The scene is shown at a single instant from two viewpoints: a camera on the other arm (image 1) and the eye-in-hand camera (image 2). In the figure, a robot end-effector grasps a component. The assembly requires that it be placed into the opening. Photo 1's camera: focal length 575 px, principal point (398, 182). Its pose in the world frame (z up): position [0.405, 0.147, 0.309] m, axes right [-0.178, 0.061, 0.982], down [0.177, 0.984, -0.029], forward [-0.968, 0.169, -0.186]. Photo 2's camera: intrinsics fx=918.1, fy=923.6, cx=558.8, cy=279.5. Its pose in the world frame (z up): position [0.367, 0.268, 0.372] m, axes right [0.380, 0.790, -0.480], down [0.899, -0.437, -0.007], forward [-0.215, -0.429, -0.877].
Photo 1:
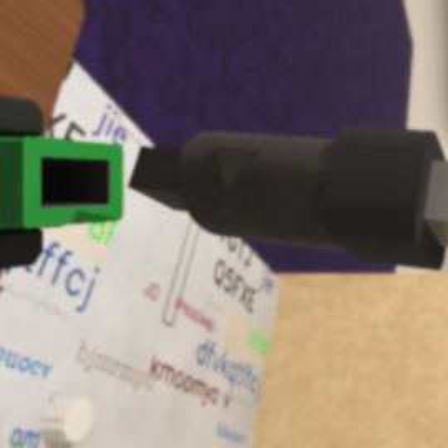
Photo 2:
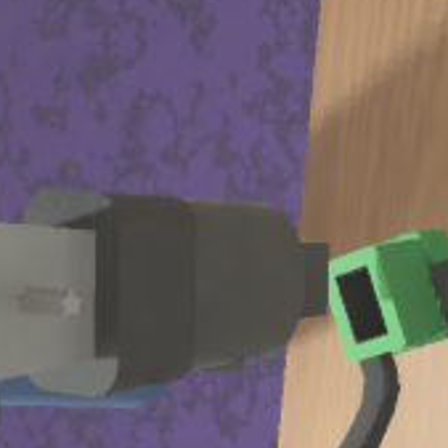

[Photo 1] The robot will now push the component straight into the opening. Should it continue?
Not yet. Swing the component's tail end 5° up in the image and 4° toward the camera, pivoting on its leading end. Roll it 20° counterclockwise, as seen from its tail end. Move the component 0.5 mm down in the image and 7.1 mm toward the camera. Then push it straight in.
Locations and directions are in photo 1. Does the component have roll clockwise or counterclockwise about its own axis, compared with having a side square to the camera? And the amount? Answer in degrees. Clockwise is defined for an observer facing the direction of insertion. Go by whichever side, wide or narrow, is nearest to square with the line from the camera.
Clockwise, 16°
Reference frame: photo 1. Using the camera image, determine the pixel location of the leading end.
(156, 179)
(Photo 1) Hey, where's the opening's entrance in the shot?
(77, 182)
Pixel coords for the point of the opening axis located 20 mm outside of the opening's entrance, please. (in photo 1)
(171, 182)
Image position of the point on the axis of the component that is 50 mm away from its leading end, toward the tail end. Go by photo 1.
(430, 205)
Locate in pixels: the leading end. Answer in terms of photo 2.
(312, 277)
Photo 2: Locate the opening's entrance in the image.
(361, 305)
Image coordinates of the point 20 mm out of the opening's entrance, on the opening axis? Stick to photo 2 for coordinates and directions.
(290, 324)
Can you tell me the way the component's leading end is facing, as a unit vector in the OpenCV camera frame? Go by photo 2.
[0.36, -0.04, 0.93]
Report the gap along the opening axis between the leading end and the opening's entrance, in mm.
10.3 mm
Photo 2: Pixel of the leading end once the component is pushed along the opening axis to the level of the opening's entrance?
(347, 270)
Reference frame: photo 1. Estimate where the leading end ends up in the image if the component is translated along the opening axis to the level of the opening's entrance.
(111, 179)
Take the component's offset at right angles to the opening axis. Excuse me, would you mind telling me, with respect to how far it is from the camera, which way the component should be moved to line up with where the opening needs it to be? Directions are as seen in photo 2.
Nearer the camera
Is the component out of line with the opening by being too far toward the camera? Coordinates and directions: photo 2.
No
